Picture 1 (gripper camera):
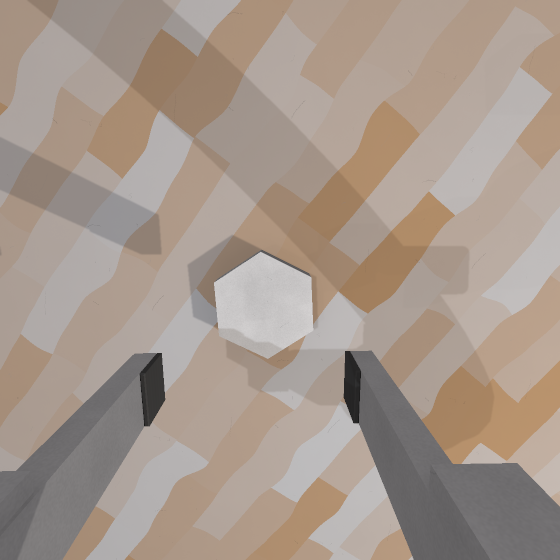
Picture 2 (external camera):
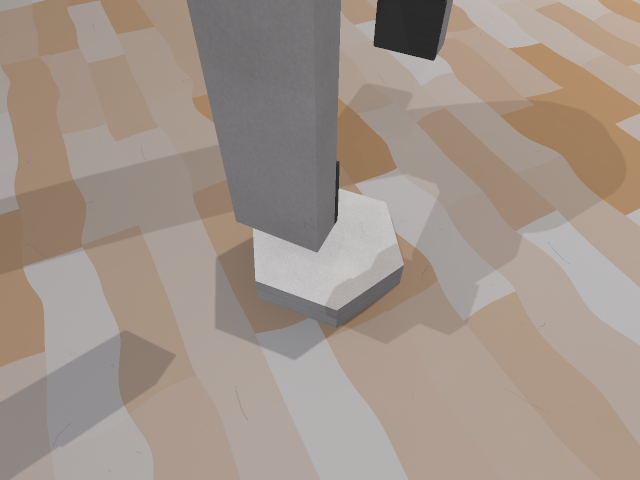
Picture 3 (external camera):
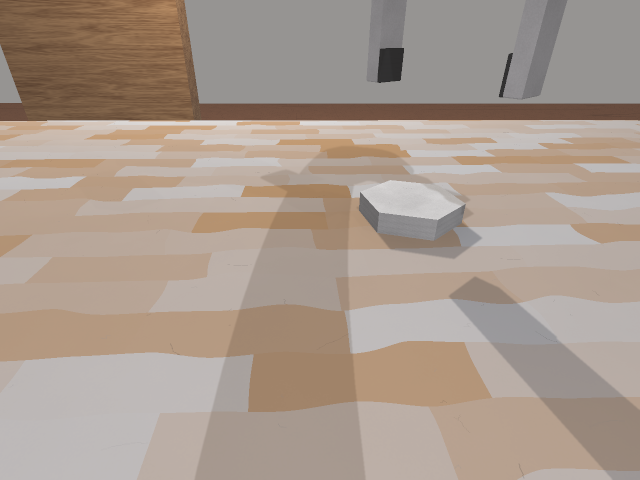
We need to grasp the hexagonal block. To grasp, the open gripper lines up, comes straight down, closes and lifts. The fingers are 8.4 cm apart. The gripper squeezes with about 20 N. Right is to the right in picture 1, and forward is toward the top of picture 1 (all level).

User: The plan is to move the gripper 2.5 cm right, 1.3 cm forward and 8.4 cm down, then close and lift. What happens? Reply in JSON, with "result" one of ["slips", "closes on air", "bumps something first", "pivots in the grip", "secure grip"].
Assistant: {"result": "bumps something first"}

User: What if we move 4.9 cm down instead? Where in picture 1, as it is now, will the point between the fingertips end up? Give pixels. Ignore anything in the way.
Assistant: [259, 337]

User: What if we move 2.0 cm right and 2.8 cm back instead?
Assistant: [297, 428]
